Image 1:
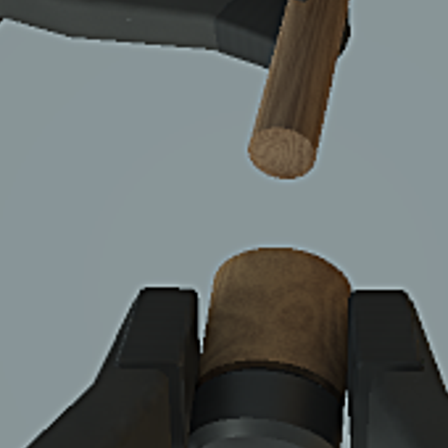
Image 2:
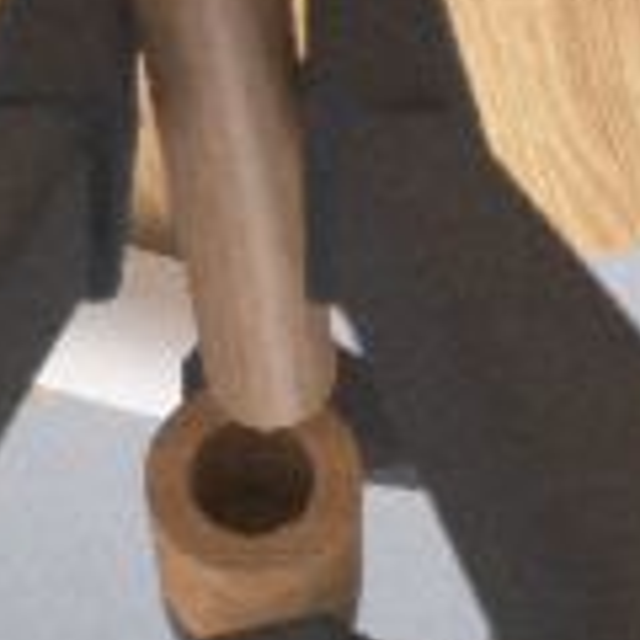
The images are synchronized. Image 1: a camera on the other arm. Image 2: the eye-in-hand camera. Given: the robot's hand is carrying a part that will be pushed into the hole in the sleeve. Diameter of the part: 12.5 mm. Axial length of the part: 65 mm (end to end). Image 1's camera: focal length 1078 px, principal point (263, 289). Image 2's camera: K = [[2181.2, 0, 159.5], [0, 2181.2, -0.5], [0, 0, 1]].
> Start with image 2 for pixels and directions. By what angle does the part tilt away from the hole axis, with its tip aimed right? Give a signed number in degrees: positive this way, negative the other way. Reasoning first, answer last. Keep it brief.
Tip at (271, 370)
50 mm back along its center line: (217, 36)
If it were straight, that would be at (252, 66)
The difference has a component of 32.7 px left
At about 12.77 px/mm, that's 32.7 / 12.77 = 2.6 mm
Its back end leans asin(2.6 / 50) = 3° that way, so its tip points right
So: 3

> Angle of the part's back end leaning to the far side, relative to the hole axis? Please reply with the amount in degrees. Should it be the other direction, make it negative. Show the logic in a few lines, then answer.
If it were straight, the part would be seen about 28° from end-on
It's seen about 32° from end-on
Its back end leans 32 - 28 = 4° to the far side, so its tip points to the near side
So: 4

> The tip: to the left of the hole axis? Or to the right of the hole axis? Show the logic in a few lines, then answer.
Tip at (271, 370), hole at (252, 473)
Gap along the axis ≈ 28.8 mm
Pushed straight in, it lands at (278, 499)
Its miss has a component of 24.9 px right
Scale that way ≈ 9.36 px/mm
Offset = 24.9 / 9.36 = 2.7 mm
So: right

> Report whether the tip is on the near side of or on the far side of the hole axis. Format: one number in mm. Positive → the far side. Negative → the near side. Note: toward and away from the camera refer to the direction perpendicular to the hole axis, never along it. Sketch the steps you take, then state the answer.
Image 2: tip at (271, 370), hole at (252, 473)
Image 1: tip at (281, 154), hole at (282, 290)
Let g be the gap along the axis, d the offset away from image 2's camera, and s the offset to the right in image 2
s ≈ 2.7 mm
In image 2 it looks 9.5 mm out along the axis: 0.43 g + 0.9 d - 0.01 s = 9.5
In image 1 it looks 24.6 mm out along the axis: 0.8 g + 0.03 d + 0.6 s = 24.6
Solving: g = 28.8 mm, d = -3.2 mm
So: -3.2
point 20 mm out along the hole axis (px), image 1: (294, 201)
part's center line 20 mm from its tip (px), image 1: (298, 84)
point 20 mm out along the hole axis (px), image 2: (244, 386)
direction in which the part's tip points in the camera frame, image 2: [0.12, 0.66, 0.75]
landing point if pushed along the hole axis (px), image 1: (264, 278)

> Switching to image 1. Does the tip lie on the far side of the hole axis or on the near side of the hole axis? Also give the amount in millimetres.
2.4 mm to the near side

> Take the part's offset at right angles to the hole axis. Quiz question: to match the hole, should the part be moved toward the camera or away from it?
Away from it
